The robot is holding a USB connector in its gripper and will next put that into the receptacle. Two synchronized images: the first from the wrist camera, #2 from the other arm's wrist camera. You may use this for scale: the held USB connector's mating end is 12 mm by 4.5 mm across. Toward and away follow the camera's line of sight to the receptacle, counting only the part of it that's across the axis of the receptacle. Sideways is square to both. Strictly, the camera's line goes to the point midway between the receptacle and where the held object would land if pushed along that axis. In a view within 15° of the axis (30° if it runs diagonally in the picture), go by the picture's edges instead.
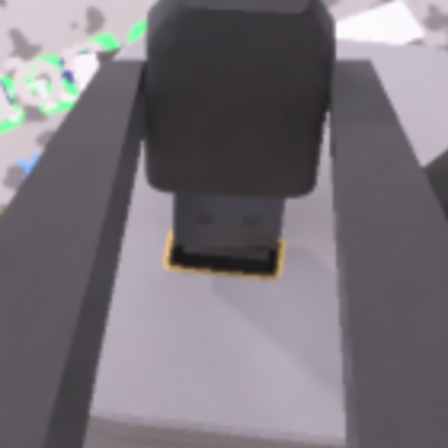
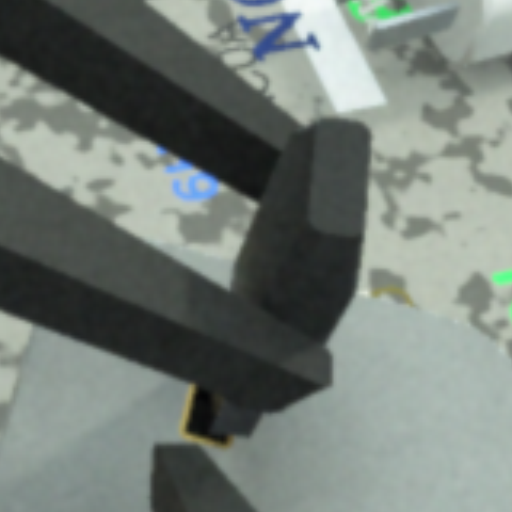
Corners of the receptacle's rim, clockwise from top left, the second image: [205, 341], [248, 353], [227, 446], [183, 433]
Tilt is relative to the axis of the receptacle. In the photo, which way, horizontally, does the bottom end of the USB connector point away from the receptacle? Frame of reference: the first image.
Left
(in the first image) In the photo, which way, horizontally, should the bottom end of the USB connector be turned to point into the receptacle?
Right
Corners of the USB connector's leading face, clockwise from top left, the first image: [173, 212], [279, 216], [279, 250], [171, 246]
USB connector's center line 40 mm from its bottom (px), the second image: [339, 178]
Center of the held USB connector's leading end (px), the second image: [234, 386]
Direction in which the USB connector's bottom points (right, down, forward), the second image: [-0.03, 0.40, 0.92]
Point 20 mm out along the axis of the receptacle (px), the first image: [218, 149]
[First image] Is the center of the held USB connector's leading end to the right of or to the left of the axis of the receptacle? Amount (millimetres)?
Right, 0.3 mm
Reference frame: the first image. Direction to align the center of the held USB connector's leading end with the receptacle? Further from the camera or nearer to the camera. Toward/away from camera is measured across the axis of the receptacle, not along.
Nearer
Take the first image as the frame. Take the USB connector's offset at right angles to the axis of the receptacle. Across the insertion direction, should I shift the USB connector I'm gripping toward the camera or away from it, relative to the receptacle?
I should shift it toward the camera.
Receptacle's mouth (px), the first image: [224, 253]
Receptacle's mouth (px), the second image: [216, 393]
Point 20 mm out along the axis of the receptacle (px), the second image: [259, 290]
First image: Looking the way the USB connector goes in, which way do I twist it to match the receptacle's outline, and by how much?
Clockwise, 7°
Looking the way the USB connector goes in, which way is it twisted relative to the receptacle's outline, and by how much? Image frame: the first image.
Counterclockwise, 7°
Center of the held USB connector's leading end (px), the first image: [226, 231]
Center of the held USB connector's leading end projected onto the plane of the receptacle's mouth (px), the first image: [227, 242]
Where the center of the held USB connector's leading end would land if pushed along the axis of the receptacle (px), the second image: [230, 397]
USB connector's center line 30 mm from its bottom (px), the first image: [239, 62]
